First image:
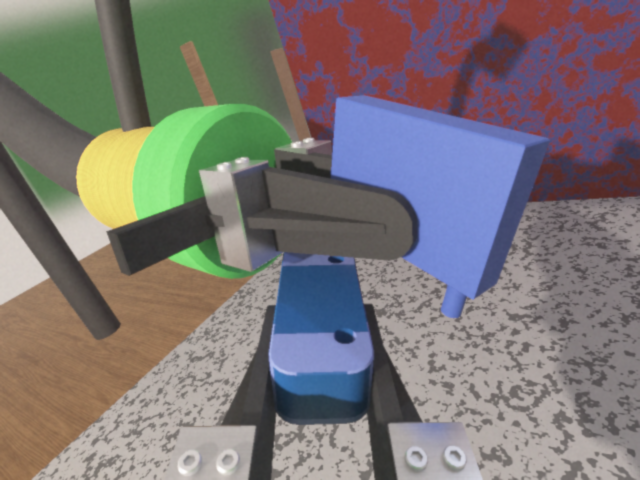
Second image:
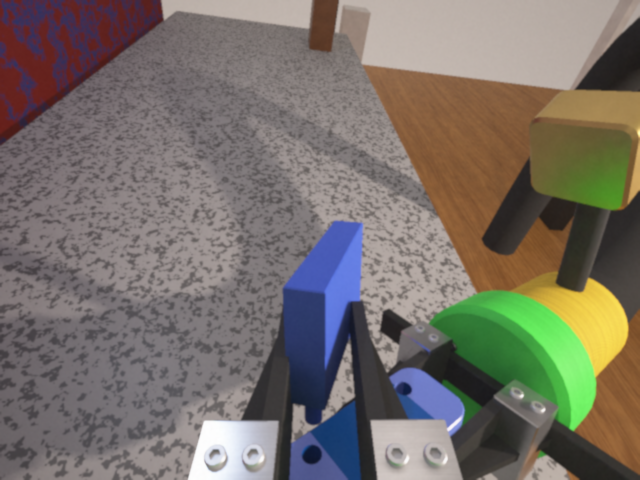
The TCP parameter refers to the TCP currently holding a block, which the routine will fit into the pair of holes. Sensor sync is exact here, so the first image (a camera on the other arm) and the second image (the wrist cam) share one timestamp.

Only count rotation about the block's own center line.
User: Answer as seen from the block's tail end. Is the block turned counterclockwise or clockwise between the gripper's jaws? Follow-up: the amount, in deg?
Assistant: 15.5° clockwise
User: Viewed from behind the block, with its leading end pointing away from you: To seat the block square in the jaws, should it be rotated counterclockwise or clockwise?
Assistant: counterclockwise
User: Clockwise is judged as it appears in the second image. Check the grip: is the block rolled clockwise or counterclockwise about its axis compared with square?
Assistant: clockwise
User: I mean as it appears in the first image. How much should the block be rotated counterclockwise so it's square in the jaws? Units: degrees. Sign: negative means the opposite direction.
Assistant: 15.5
